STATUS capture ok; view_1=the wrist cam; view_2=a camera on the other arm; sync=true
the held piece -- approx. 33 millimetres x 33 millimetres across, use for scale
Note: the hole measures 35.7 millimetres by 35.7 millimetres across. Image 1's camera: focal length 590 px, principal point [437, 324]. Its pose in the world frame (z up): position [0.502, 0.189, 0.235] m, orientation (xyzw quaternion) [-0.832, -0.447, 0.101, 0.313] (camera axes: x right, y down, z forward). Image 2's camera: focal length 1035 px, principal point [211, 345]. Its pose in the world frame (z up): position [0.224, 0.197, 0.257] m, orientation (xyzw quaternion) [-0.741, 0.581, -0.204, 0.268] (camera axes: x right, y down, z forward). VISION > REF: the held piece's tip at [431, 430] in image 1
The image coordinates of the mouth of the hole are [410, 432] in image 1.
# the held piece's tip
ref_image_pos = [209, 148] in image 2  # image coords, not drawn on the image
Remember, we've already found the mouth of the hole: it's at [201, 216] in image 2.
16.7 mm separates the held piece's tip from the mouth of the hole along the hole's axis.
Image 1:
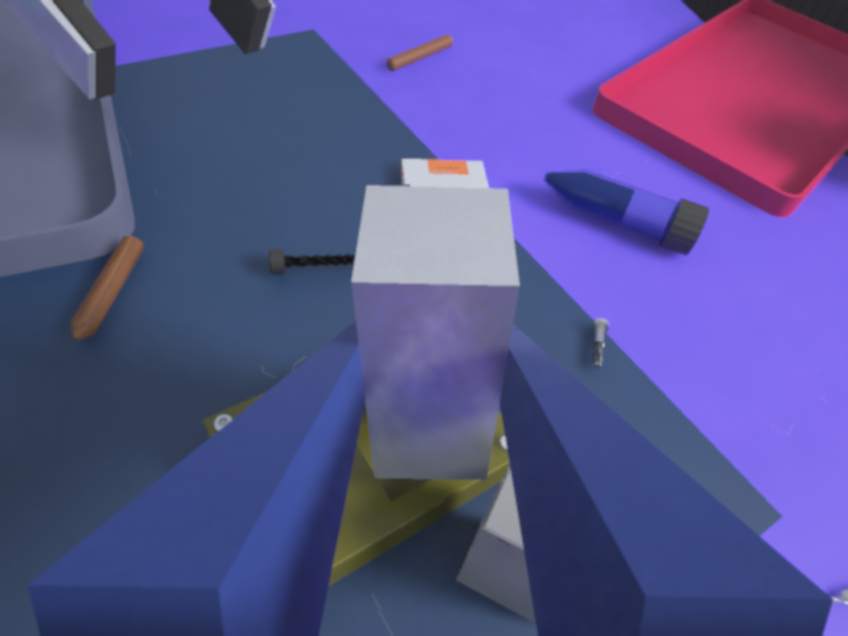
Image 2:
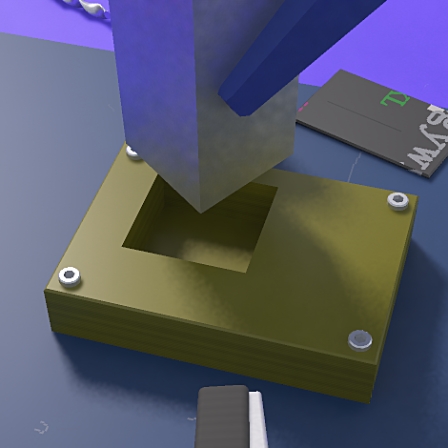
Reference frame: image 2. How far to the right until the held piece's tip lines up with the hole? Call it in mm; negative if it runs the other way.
-2.4

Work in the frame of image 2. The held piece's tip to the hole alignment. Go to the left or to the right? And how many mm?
left, 2.4 mm

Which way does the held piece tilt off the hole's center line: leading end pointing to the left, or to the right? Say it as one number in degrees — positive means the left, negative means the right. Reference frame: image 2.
0

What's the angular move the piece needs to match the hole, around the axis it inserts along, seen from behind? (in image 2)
34 degrees counterclockwise

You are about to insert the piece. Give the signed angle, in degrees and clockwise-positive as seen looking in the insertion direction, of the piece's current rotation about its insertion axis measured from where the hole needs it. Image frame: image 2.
+34°

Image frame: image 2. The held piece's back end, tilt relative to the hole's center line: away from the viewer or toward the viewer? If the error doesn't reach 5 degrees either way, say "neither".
toward

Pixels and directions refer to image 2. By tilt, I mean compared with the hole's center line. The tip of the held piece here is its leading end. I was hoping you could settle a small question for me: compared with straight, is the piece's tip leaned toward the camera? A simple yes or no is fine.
No

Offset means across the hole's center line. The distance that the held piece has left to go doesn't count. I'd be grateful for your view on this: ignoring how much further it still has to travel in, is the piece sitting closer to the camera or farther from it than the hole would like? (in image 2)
farther

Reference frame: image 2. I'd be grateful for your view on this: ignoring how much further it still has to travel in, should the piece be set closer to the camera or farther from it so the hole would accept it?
closer
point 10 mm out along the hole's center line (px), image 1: [412, 418]
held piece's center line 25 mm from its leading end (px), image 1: [432, 382]
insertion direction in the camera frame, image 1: [-0.11, 0.61, 0.78]
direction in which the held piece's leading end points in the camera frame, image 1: [-0.02, 0.68, 0.73]
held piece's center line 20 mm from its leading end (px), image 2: [207, 95]
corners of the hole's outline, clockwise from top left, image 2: [162, 164], [278, 187], [245, 272], [121, 246]
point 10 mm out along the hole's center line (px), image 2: [201, 189]
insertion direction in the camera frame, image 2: [0.01, 0.63, 0.77]
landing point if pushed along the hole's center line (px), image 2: [209, 193]
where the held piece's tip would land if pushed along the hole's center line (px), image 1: [426, 454]

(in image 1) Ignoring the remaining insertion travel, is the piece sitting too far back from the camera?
No.
